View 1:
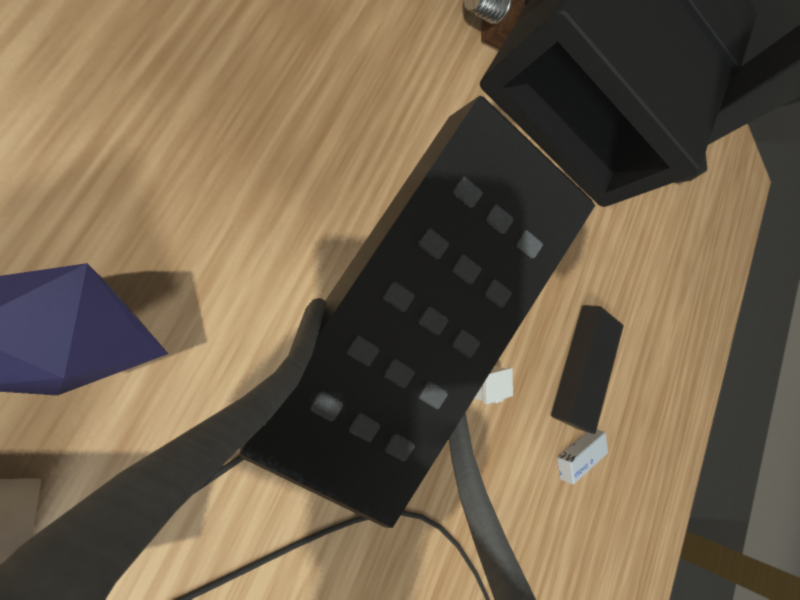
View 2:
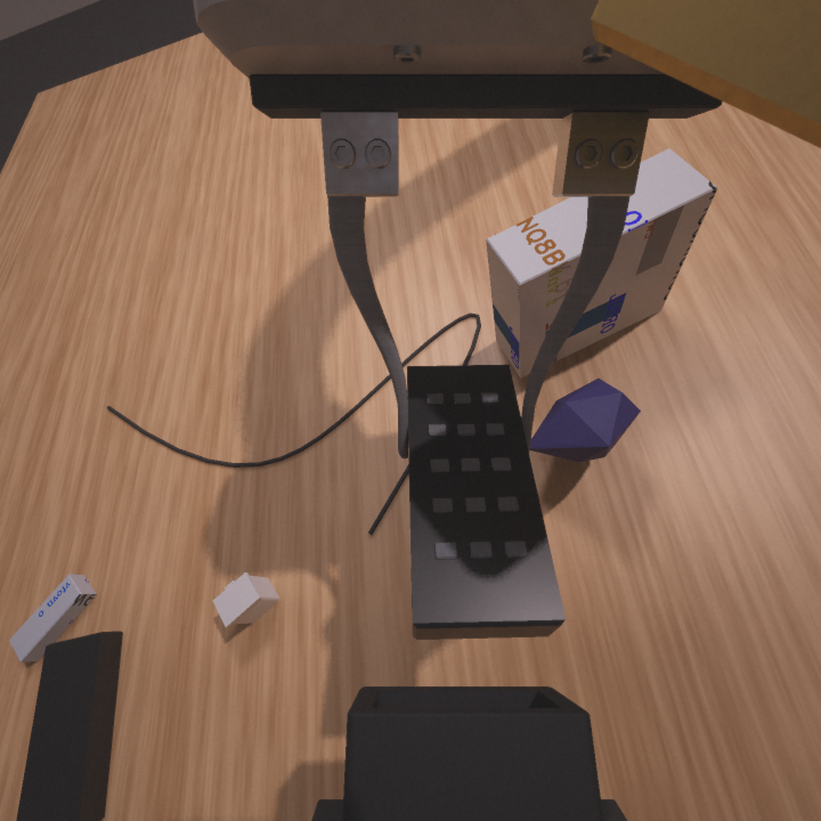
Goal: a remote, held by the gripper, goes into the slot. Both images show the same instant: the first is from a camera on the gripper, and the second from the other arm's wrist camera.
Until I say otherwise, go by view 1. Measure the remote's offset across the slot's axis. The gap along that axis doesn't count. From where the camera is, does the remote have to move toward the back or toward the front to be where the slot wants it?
front
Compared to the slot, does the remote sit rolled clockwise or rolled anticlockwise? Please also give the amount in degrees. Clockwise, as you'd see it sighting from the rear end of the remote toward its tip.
0 degrees
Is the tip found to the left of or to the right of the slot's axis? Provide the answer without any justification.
left
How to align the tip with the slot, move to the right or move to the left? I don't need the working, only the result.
right
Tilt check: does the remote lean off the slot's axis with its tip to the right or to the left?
right
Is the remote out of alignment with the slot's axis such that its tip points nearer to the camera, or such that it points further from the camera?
nearer
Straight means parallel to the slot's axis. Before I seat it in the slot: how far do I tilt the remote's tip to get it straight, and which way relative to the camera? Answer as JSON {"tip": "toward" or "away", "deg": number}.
{"tip": "away", "deg": 14}
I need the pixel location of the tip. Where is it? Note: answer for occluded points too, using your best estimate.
(523, 156)
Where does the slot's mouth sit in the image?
(584, 127)
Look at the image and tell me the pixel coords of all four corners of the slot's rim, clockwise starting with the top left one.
(501, 88), (557, 41), (670, 167), (604, 193)
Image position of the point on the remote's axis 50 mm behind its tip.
(396, 352)
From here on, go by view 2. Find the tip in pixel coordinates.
(485, 633)
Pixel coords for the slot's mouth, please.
(461, 698)
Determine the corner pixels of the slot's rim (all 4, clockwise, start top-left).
(377, 690), (538, 690), (561, 707), (371, 707)
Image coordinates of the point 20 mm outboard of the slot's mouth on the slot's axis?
(457, 594)
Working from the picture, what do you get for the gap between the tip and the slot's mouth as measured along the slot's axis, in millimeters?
11.7 mm
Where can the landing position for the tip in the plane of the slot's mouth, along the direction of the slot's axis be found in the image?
(489, 691)
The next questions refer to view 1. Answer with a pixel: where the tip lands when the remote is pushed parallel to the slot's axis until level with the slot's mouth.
(542, 119)
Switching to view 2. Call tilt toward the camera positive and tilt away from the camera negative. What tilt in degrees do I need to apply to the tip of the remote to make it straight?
-15°
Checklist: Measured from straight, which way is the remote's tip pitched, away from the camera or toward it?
The tip is pitched 15° toward the camera.
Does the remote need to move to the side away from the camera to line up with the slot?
No
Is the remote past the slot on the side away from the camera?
Yes
